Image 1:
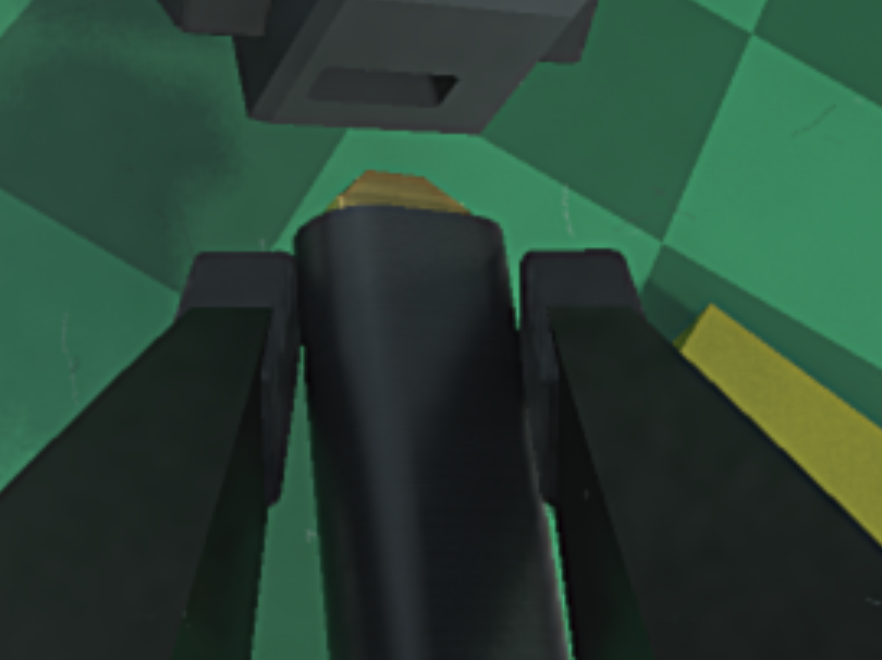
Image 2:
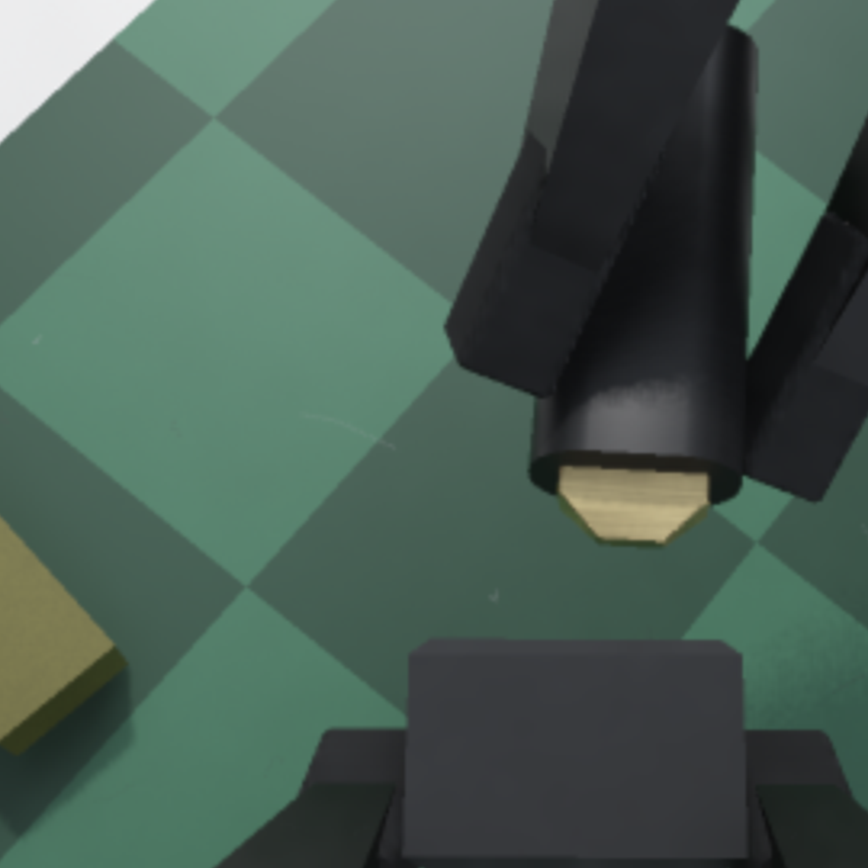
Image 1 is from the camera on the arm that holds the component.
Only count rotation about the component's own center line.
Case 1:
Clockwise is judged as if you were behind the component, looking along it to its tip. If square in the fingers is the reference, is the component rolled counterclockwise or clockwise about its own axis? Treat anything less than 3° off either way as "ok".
Clockwise
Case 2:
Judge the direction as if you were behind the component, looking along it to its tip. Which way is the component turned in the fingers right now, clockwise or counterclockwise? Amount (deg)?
Clockwise, 27°
